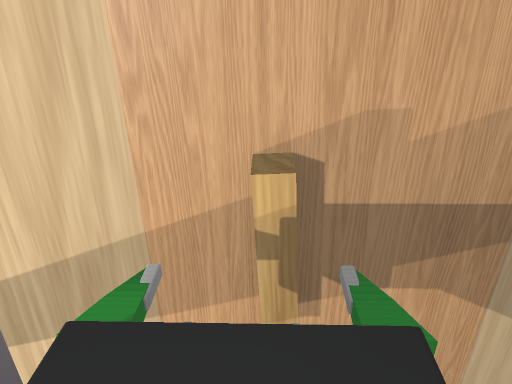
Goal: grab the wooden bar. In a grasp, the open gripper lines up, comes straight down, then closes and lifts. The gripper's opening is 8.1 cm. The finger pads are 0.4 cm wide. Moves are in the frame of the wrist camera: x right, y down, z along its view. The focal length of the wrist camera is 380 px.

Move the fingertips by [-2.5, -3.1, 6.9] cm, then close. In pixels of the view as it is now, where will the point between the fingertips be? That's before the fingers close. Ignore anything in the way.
[212, 199]

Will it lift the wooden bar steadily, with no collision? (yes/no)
no
